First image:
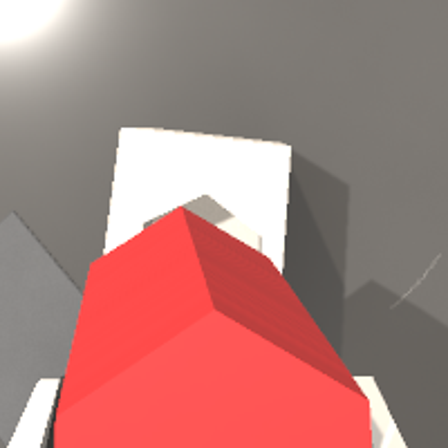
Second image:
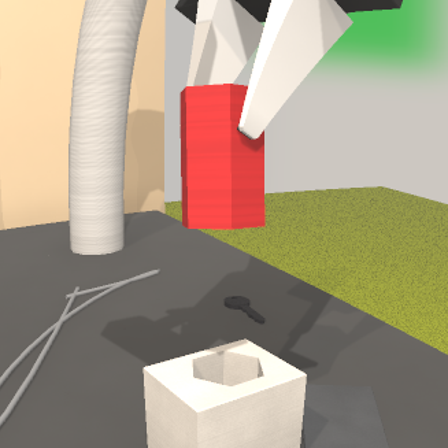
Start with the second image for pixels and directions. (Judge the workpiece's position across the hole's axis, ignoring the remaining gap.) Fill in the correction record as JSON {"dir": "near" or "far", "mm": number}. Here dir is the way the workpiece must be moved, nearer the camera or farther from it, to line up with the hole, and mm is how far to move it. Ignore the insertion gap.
{"dir": "far", "mm": 2}

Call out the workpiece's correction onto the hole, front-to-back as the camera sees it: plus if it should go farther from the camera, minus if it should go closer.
+2 mm

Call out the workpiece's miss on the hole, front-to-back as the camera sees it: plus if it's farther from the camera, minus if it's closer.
-2 mm

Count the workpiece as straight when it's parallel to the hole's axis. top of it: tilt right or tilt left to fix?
right

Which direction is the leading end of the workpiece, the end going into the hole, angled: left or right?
right

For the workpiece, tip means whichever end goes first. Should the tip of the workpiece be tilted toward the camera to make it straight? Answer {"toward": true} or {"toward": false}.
{"toward": false}

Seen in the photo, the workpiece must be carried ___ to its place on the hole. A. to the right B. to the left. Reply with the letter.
A

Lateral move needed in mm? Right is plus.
3 mm
